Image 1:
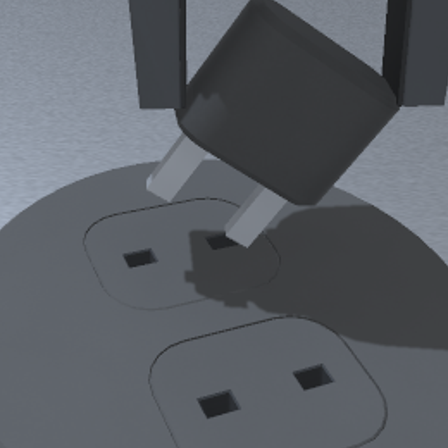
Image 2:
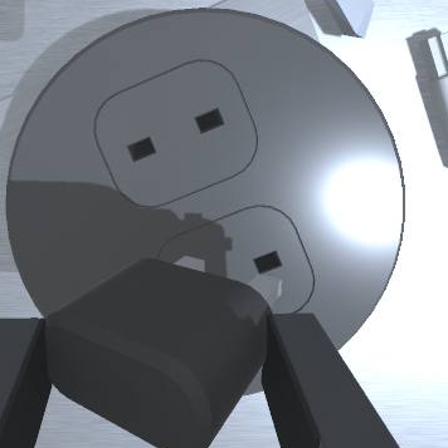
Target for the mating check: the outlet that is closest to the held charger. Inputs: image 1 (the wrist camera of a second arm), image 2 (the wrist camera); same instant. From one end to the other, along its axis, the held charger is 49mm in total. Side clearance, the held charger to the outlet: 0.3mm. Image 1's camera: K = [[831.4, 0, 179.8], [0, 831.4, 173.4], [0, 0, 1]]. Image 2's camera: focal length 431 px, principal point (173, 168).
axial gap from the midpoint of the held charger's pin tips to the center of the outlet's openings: 15.8 mm

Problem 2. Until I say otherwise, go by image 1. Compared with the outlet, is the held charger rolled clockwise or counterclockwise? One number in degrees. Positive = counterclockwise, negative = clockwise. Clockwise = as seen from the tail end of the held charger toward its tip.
-23.4

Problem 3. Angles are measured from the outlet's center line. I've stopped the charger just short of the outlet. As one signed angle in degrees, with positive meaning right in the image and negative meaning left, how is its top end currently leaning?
29.8°

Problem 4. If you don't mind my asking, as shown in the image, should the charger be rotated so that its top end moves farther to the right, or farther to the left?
Its top end should move 29.8° farther to the left.
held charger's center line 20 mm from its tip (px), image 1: (248, 151)
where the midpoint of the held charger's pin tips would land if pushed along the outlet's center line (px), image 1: (191, 267)
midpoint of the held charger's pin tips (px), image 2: (231, 272)
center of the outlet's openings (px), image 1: (181, 249)
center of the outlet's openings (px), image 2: (234, 275)

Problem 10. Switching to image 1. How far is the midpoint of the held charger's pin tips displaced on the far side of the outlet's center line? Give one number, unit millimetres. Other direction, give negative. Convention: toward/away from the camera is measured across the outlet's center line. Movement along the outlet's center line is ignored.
-6.4
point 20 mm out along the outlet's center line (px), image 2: (240, 302)
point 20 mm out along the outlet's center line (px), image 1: (188, 184)

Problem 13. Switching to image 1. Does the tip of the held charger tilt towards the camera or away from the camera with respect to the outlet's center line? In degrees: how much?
9.8° towards
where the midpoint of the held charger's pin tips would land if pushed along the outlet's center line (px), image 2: (226, 254)
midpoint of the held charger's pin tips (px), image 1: (196, 215)

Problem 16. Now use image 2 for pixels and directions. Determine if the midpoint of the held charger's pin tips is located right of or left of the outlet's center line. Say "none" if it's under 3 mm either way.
none
